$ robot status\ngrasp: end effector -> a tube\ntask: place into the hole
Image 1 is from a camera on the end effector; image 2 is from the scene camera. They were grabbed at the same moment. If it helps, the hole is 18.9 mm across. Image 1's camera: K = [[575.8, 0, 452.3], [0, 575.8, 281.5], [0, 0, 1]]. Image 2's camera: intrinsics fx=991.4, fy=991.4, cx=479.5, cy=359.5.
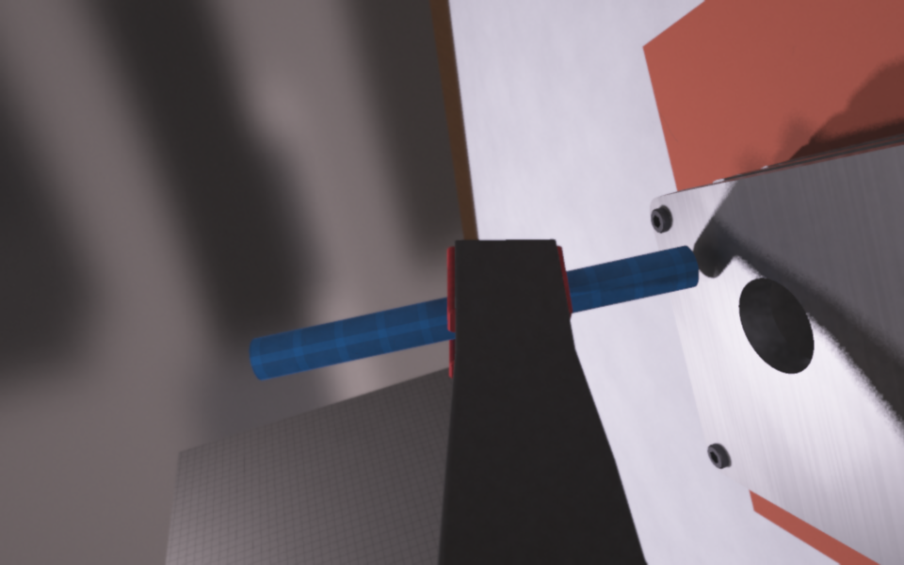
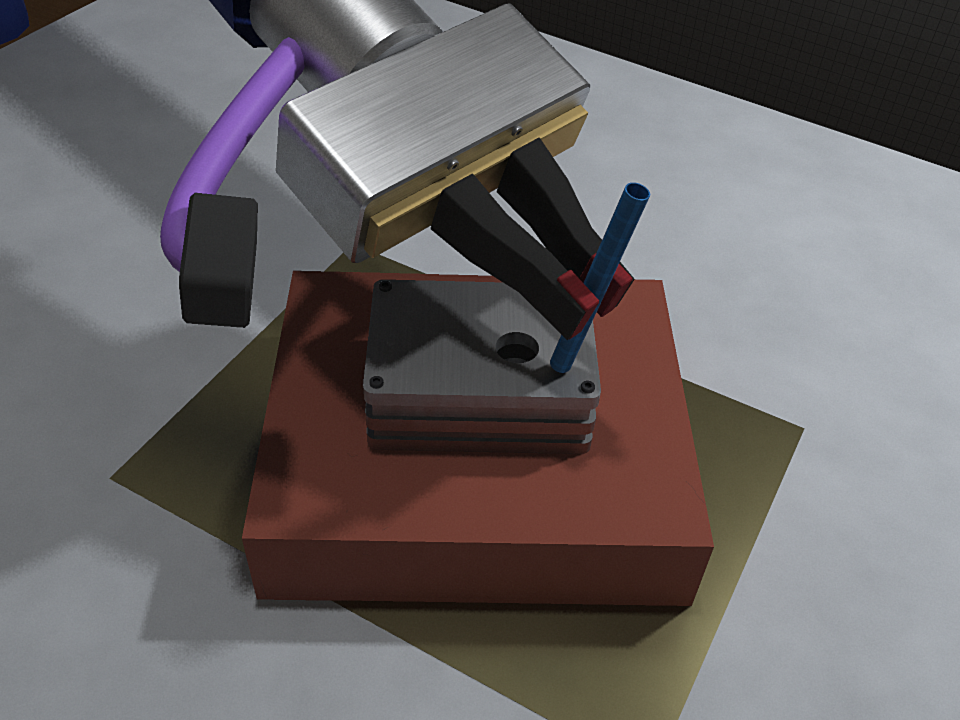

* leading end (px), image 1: (689, 266)

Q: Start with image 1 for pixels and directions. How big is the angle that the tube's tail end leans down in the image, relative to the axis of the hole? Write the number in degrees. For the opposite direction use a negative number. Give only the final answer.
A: -6

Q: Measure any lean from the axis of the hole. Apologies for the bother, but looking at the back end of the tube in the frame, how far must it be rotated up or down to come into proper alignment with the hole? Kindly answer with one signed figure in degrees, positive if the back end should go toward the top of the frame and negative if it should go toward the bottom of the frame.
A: -6°
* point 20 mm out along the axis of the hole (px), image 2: (520, 314)
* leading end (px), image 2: (560, 364)
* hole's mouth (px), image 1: (773, 325)
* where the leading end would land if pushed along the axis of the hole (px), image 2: (559, 369)

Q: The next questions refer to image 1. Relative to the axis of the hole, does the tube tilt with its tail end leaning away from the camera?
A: yes

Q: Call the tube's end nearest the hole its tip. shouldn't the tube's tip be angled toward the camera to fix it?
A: no
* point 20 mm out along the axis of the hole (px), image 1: (679, 357)

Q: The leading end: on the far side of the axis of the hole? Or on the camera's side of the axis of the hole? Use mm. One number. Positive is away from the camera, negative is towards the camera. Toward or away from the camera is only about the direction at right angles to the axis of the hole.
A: 14.1
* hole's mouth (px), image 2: (517, 347)
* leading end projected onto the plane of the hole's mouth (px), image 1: (702, 262)
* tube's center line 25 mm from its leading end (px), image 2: (577, 325)
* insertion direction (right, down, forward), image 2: [-0.04, 0.69, 0.72]

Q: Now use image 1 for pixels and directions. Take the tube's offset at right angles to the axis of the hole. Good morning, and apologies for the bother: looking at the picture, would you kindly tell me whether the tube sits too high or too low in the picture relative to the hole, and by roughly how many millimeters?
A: Too high, by 16.4 mm

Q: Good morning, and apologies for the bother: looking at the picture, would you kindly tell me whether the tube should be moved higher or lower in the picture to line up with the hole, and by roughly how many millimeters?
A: Lower, by 16.4 mm
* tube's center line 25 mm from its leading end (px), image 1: (576, 290)

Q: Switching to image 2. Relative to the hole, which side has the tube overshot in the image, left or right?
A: Right
